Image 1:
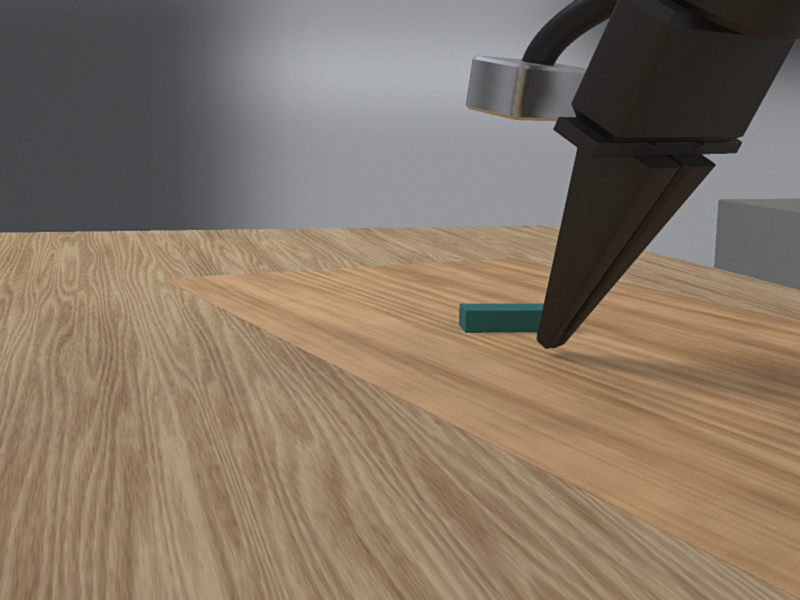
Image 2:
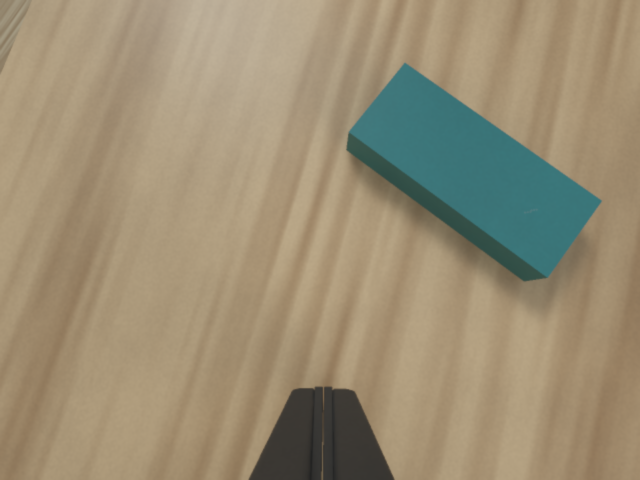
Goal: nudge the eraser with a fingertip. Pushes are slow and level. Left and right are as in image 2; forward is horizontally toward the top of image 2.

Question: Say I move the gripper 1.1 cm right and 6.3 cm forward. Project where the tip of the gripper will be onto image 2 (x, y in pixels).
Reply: [370, 113]

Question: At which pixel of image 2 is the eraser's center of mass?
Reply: [465, 173]

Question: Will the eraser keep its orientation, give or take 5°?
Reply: No

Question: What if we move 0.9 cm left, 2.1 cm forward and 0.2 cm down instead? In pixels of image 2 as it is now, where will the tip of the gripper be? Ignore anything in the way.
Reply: [284, 300]

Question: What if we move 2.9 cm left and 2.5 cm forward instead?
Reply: [190, 279]
